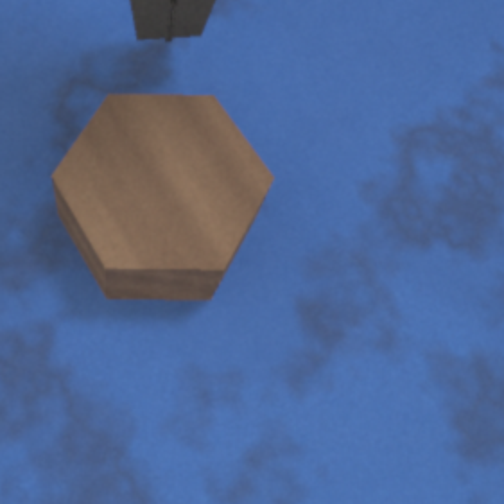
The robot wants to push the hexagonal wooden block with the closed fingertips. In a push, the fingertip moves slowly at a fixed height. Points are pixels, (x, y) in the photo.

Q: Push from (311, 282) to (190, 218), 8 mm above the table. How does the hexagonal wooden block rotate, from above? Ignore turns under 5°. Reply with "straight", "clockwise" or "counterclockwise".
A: straight
